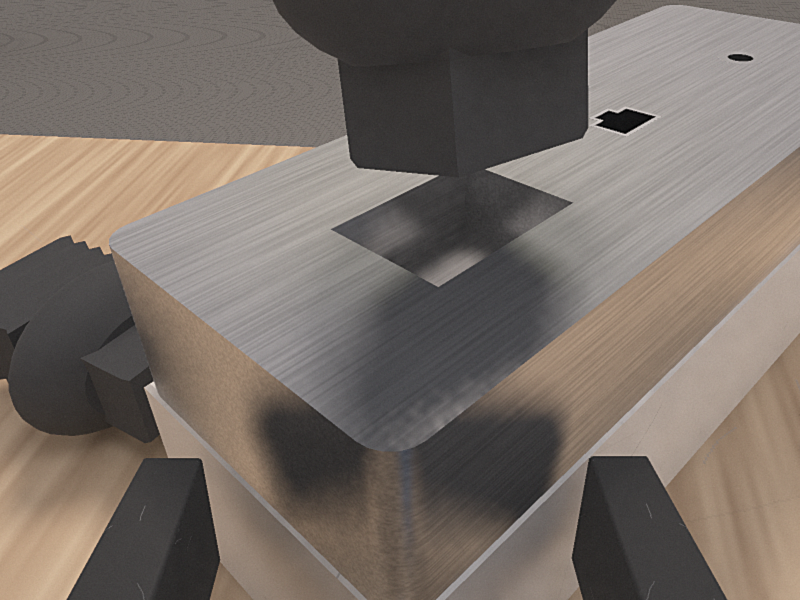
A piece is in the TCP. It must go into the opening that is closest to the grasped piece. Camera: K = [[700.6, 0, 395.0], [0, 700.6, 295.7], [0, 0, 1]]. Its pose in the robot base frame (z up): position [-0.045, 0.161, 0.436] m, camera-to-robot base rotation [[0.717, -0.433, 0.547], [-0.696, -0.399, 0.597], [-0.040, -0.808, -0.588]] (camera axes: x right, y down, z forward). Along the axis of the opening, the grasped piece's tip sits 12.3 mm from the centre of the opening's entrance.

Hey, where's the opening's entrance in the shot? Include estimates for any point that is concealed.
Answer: x=454, y=215
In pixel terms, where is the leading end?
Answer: x=472, y=152
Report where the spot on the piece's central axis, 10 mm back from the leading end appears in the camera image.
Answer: x=467, y=84
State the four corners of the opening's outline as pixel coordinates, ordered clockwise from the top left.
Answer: x=330, y=229, x=465, y=162, x=573, y=202, x=438, y=286
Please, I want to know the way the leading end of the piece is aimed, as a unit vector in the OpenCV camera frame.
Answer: [0.10, 0.93, 0.35]
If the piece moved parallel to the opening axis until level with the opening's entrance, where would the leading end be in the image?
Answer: x=470, y=223
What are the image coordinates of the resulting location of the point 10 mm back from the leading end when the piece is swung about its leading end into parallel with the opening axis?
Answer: x=473, y=88
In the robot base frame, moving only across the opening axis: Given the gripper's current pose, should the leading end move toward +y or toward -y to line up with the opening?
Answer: +y
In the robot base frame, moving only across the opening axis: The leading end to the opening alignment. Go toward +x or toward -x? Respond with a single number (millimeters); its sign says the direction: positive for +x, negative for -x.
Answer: 0.0
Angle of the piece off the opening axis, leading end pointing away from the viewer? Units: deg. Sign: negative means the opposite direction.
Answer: -15
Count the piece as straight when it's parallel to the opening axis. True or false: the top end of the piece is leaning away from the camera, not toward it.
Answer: True
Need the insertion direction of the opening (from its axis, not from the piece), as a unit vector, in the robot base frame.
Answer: [0.00, 0.00, -1.00]
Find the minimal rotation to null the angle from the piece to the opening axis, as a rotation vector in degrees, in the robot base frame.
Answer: [13, -8, 0]
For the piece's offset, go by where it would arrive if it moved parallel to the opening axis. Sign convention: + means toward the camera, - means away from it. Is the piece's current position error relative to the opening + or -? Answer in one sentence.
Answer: The error is +.
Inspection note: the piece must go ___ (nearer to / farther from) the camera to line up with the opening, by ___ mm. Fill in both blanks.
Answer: Farther from, 2.3 mm
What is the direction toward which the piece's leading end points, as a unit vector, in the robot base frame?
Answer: [-0.14, -0.23, -0.96]
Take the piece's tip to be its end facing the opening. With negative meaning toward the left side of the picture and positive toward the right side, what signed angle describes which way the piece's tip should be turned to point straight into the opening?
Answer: -5°
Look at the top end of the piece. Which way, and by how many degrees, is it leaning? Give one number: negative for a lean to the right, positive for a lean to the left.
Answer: +5°
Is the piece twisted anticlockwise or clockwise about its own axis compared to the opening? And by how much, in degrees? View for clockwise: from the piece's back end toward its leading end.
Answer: 1 degree anticlockwise
